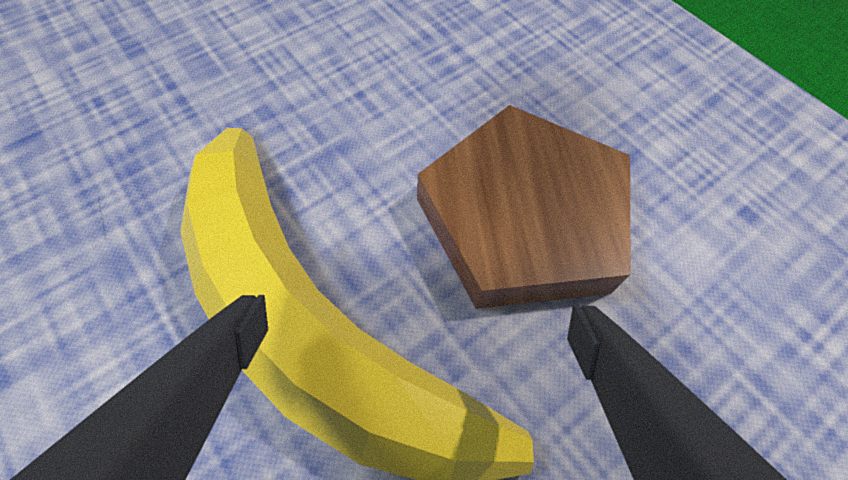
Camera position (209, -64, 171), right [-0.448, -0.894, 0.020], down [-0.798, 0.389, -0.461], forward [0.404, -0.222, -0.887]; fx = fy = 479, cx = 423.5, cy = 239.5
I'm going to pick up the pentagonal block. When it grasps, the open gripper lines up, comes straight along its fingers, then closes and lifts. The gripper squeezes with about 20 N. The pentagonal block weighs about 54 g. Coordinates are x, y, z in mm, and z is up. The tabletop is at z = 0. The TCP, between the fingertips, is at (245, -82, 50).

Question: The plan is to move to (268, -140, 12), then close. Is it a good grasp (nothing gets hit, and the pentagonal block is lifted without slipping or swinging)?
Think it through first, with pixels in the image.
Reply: Open fingertips: (422, 227) and (629, 233)
Their height above the table: 12 mm
Way in: clear.
The fingers overlap it by 18 mm from their tips.
Width at the pads: 70 mm
Once gripped, the pads press on it about 20° from head-on.
Weight: about 54 g
Center of mass: (528, 206)
The pads can hold that.
Answer: Yes.

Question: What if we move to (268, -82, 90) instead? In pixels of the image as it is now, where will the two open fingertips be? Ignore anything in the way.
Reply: (179, 152) and (560, 165)

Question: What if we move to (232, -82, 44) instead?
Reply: (289, 361) and (588, 370)
